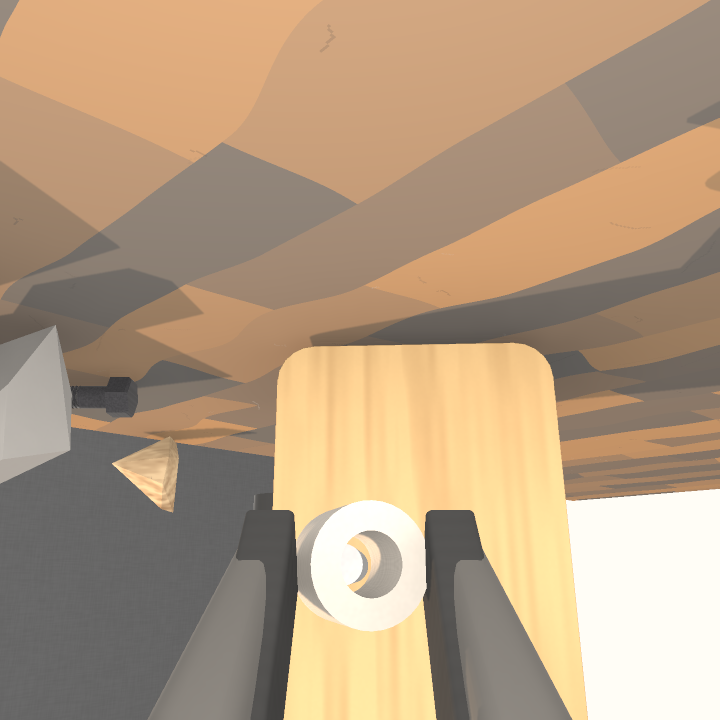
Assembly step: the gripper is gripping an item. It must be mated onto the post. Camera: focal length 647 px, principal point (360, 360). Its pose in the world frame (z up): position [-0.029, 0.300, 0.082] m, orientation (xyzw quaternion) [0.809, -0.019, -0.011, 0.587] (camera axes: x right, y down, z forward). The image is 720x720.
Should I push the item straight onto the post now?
No. Swing the item's back end 19° to the left, pivoting on its leading end. Then slide it straight on.
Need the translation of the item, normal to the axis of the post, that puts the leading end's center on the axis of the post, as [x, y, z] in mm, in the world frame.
[-0.5, 0.0, 0.0]
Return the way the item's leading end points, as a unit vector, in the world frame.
[-0.32, -0.95, -0.01]
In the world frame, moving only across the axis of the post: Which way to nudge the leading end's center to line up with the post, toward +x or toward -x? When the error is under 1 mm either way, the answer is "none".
none
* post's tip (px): (342, 564)
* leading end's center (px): (344, 564)
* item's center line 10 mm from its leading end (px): (363, 563)
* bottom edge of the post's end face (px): (342, 585)
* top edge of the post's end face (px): (342, 543)
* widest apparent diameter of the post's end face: 42 px
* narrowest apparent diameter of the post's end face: 40 px
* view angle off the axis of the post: 4°
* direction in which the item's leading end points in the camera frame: [-0.28, 0.29, 0.91]
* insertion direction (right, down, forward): [0.04, 0.31, 0.95]
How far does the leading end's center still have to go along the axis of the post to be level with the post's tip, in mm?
Can't tell exactly from nearly end-on: probably 3 to 15 mm. A look from the side would settle it.
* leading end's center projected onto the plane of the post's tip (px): (346, 564)
